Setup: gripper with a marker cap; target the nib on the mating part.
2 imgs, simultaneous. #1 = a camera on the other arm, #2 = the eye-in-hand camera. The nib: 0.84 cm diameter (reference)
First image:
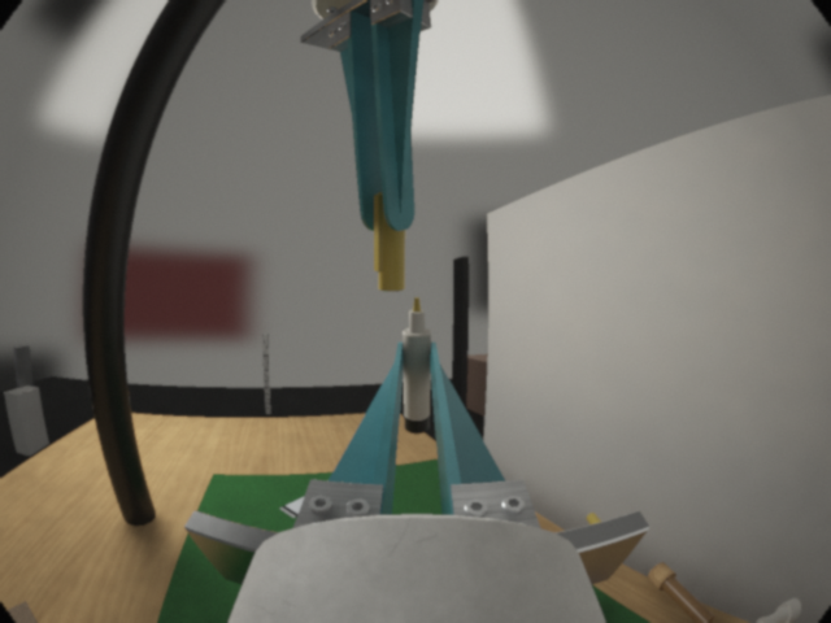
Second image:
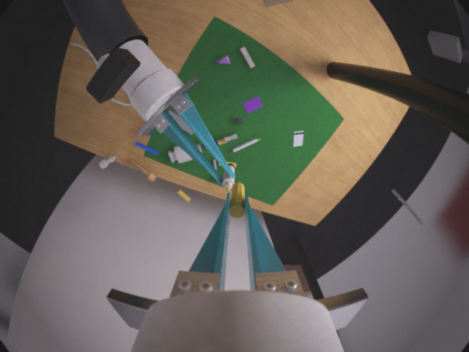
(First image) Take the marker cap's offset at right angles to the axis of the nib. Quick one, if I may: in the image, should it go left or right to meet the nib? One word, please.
right

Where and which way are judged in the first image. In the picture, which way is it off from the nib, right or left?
left

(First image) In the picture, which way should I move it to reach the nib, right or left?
right

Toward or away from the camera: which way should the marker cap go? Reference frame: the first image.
Toward the camera

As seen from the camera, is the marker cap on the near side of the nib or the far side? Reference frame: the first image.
far
